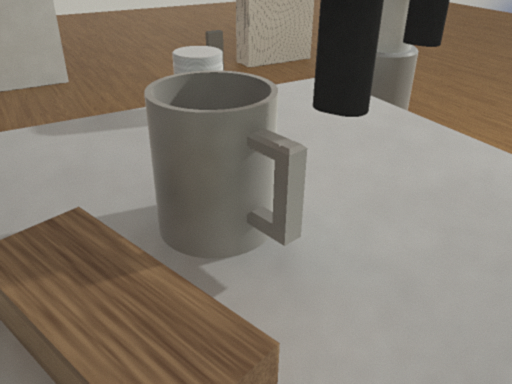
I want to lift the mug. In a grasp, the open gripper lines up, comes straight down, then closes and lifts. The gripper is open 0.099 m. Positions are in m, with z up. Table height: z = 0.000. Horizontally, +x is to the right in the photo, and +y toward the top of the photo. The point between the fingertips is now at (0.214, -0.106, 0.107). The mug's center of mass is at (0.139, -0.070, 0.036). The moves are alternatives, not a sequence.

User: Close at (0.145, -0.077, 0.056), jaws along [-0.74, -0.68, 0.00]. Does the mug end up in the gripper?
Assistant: Yes.

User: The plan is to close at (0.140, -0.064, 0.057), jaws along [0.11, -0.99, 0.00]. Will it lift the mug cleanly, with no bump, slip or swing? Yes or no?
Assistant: Yes

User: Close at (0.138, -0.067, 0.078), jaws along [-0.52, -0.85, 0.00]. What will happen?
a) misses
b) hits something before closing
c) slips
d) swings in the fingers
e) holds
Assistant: e

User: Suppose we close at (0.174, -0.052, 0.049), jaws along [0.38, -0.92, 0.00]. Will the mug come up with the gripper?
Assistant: No

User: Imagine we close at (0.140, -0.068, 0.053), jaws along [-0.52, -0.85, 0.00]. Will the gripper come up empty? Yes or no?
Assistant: No

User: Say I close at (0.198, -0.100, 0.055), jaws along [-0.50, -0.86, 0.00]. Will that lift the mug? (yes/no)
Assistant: no
